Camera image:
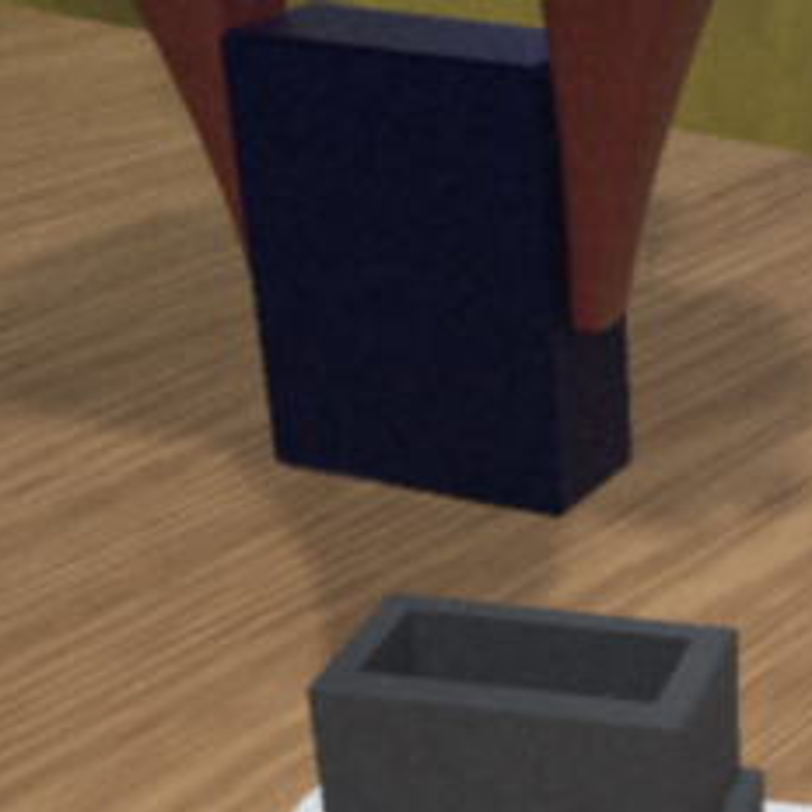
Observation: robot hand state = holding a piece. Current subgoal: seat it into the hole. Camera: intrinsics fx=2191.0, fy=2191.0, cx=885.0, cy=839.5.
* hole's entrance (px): (528, 654)
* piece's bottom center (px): (455, 468)
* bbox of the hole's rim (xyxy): [357, 608, 693, 703]
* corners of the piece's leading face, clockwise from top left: (287, 467), (359, 423), (622, 470), (559, 518)
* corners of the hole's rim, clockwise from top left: (409, 608), (693, 638), (656, 703), (357, 671)
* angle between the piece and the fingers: 0 degrees
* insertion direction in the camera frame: [-0.02, 0.85, 0.53]
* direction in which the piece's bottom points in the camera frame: [-0.02, 0.85, 0.53]
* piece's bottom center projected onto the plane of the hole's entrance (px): (473, 681)
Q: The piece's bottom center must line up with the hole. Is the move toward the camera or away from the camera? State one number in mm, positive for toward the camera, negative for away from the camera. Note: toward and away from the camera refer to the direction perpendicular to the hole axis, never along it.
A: -4.7
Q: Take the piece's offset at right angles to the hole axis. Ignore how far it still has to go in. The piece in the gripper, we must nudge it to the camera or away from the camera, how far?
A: Away from the camera, 4.7 mm.
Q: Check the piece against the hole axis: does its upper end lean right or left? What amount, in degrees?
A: 0 degrees
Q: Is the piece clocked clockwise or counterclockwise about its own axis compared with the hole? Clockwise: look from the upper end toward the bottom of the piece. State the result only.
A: clockwise
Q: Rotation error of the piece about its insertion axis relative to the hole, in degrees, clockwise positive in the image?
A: +11
